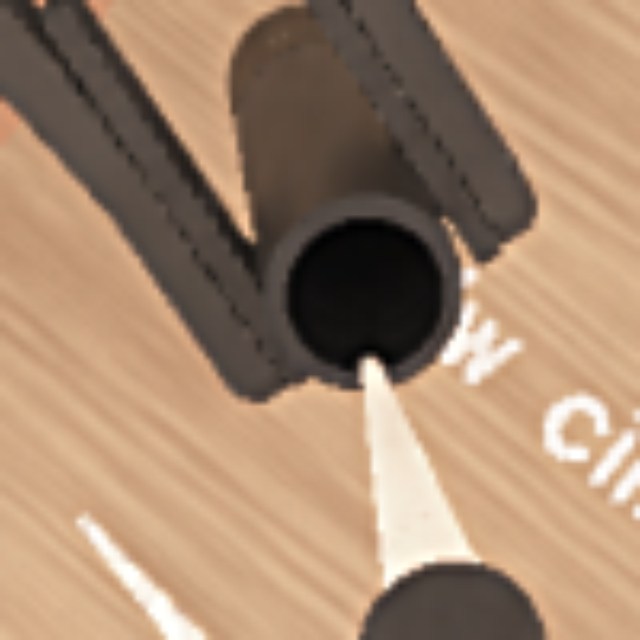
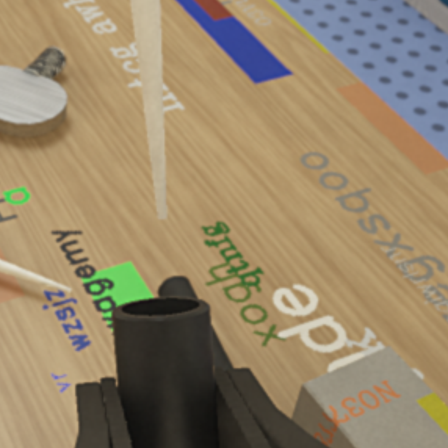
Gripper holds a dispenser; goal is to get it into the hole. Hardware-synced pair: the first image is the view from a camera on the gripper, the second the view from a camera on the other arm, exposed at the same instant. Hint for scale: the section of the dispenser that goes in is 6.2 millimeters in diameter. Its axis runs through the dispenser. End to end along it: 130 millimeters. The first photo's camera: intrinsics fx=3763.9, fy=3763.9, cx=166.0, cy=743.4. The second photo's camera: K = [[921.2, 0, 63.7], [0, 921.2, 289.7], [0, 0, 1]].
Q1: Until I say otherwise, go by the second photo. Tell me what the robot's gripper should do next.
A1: It's lined up and straight, so slide it straight in.
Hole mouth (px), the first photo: (365, 295)
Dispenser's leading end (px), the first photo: (370, 367)
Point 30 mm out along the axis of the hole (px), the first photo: (398, 418)
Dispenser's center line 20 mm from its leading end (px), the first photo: (396, 456)
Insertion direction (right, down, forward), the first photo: [-0.02, -0.36, 0.93]
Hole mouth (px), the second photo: (160, 306)
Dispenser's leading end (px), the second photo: (162, 218)
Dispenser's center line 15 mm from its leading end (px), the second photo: (153, 109)
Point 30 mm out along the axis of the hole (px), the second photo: (144, 89)
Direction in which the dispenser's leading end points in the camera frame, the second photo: [0.10, 0.98, 0.19]
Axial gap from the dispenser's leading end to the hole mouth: 12.3 mm
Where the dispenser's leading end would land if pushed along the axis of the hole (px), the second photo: (168, 304)
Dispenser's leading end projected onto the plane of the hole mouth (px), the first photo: (358, 320)
